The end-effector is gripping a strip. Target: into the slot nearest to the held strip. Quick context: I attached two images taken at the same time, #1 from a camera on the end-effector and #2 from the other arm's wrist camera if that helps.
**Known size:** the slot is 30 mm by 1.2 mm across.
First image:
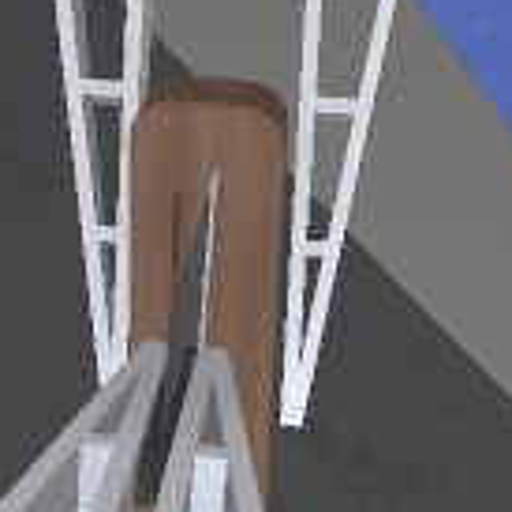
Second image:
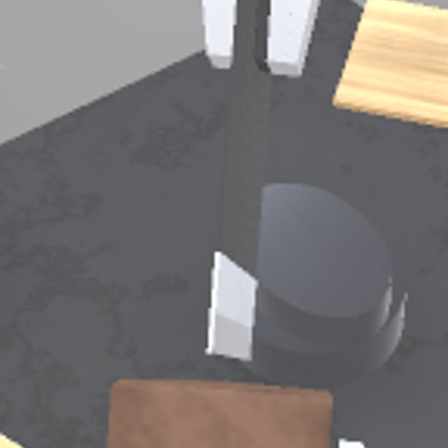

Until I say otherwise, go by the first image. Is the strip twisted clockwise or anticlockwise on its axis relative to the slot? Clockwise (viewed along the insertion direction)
clockwise
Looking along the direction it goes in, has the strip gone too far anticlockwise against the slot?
No
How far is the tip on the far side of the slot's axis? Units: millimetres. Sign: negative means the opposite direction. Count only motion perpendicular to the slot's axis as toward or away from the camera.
-6.7
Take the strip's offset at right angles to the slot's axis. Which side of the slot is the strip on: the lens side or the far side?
the lens side
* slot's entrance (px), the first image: [177, 295]
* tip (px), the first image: [208, 268]
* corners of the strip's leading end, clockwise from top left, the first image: [215, 172], [218, 172], [202, 357], [199, 357]
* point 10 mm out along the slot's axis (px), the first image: [169, 322]
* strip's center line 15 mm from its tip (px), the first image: [198, 308]
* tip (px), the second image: [231, 356]
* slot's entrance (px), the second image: [273, 390]
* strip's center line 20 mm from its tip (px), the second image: [245, 177]
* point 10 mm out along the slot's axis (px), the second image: [279, 306]
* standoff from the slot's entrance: 3.4 mm
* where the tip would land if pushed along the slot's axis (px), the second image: [228, 386]
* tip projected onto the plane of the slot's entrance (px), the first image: [211, 259]
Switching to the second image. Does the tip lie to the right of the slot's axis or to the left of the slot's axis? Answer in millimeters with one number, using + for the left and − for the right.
+5.1
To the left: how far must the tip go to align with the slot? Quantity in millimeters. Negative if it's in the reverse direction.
-5.1
